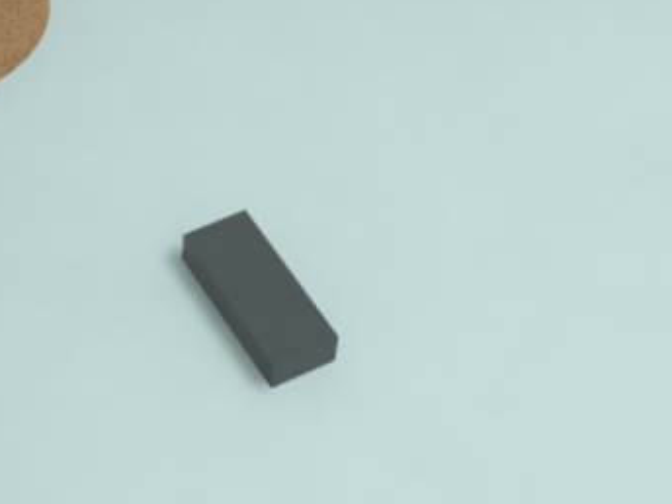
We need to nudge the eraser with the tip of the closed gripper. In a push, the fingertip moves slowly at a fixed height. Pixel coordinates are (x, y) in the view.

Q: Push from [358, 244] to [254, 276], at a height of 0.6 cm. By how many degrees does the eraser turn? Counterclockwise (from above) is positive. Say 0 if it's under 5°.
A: 26
